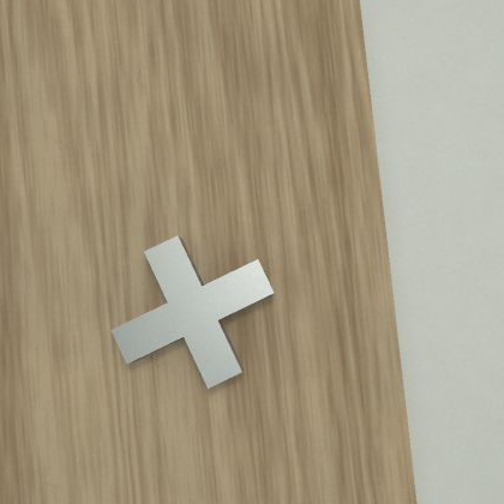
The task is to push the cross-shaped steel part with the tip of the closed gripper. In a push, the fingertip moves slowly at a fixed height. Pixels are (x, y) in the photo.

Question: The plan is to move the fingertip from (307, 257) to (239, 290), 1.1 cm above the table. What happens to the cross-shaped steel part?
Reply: It slides along with almost no turn.

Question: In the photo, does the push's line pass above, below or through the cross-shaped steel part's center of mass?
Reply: Through it

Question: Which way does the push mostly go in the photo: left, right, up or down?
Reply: left
